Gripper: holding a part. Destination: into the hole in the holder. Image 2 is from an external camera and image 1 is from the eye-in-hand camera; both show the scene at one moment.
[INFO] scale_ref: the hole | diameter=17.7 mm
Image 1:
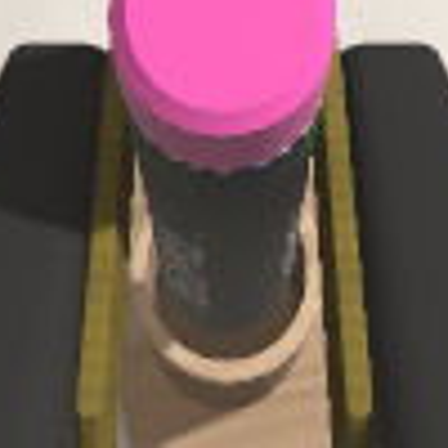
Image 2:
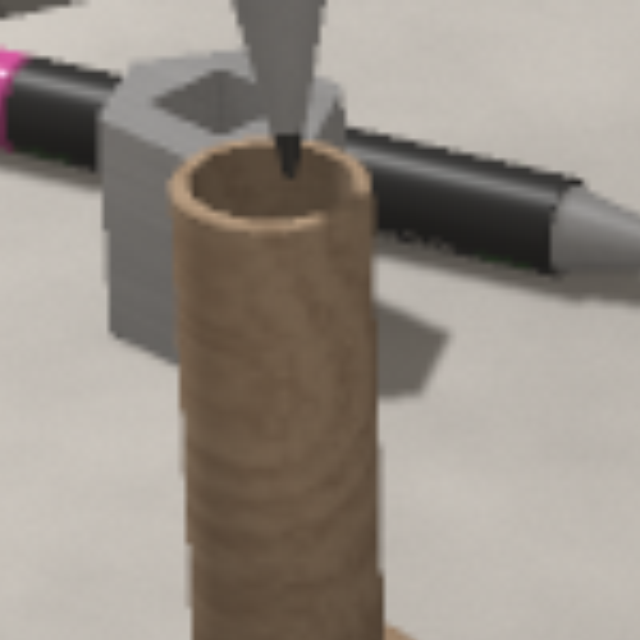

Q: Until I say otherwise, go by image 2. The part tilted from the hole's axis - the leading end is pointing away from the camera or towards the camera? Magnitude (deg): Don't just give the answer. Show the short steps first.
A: Leading end at (290, 176)
10 mm back along its center line: (284, 89)
If it were straight, that would be at (287, 88)
The difference has a component of 0.7 px towards the camera
At about 4.31 px/mm, that's 0.7 / 4.31 = 0.2 mm
Its upper end leans asin(0.2 / 10) = 1° that way, so its leading end points away from the camera
So: 1° away

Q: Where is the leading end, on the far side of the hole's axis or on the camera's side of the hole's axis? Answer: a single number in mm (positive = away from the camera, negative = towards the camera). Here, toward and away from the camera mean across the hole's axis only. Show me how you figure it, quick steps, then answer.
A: Leading end at (290, 176), hole at (271, 181)
Gap along the axis ≈ 0.2 mm
Pushed straight in, it lands at (290, 177)
Its miss has a component of 4.0 px away from the camera
Scale that way ≈ 4.38 px/mm
Offset = 4.0 / 4.38 = 0.9 mm
So: 0.9

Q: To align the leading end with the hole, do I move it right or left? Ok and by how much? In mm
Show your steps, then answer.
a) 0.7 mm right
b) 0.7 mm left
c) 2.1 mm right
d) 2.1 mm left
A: Leading end at (290, 176), hole at (271, 181)
Gap along the axis ≈ 0.2 mm
Pushed straight in, it lands at (290, 177)
Its miss has a component of 19.8 px right
Scale that way ≈ 9.48 px/mm
Offset = 19.8 / 9.48 = 2.1 mm
So: d
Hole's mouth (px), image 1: (226, 268)
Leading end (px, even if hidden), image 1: (226, 292)
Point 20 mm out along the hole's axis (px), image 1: (226, 245)
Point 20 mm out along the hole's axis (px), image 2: (264, 5)
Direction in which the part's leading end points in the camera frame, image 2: [-0.01, 0.75, 0.66]
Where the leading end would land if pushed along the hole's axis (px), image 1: (226, 292)

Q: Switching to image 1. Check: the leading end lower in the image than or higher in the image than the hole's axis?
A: Lower

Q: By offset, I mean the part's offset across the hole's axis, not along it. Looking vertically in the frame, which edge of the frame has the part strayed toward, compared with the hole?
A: The bottom edge

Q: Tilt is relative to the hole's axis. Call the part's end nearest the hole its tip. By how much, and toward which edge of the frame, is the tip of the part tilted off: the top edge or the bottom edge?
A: 2° toward the bottom edge
